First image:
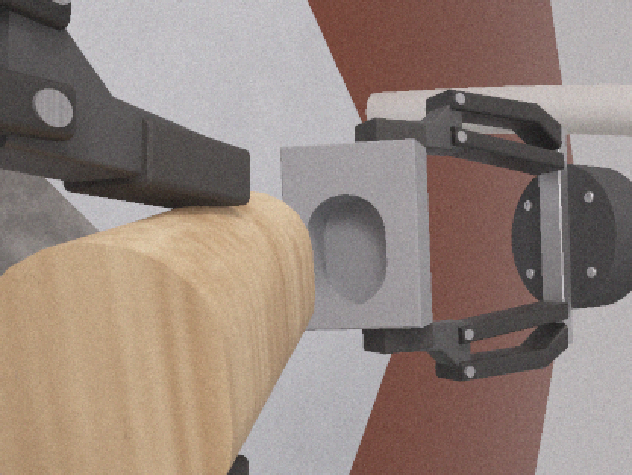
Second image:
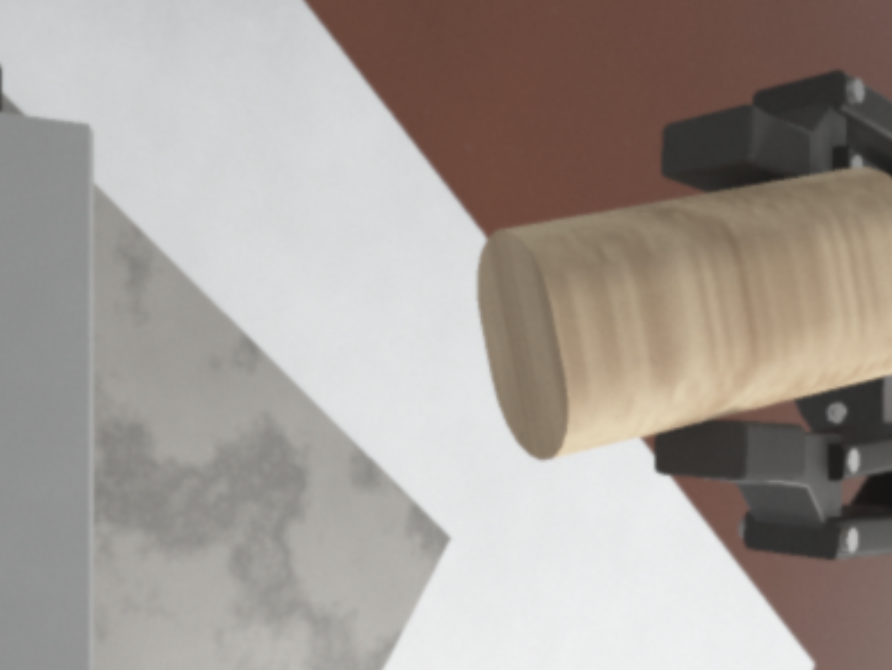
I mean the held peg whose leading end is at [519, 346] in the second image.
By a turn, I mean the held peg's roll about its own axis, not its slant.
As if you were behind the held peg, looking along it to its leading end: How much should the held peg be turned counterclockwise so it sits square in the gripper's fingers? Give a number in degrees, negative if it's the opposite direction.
-1

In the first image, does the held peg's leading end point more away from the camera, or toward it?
Away
